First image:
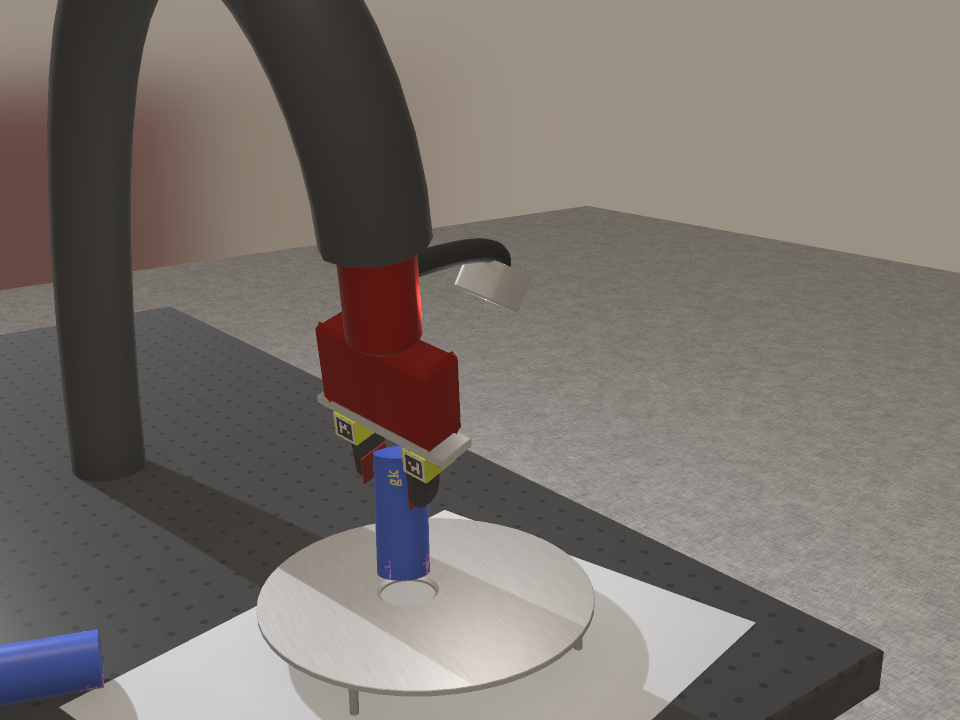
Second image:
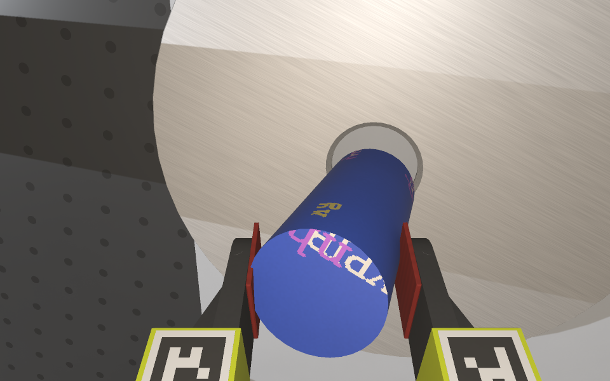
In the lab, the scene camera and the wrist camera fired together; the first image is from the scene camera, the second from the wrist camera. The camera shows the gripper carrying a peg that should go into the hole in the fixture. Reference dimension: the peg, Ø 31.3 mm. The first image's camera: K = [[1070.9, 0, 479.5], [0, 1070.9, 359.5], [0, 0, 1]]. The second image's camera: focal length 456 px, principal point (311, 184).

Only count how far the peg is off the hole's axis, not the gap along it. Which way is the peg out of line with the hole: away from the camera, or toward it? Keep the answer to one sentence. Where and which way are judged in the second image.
It is out of line away from the camera.
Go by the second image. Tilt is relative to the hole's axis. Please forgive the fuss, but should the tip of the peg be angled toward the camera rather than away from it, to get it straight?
Yes
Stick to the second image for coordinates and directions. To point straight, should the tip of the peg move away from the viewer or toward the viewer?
toward
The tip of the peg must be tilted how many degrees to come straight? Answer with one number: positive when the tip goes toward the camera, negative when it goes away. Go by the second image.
+6.2°
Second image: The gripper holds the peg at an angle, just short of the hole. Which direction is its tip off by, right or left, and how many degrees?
Right, 6.7 degrees
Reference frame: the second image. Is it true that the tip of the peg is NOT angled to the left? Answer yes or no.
yes
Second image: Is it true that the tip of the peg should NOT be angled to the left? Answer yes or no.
no
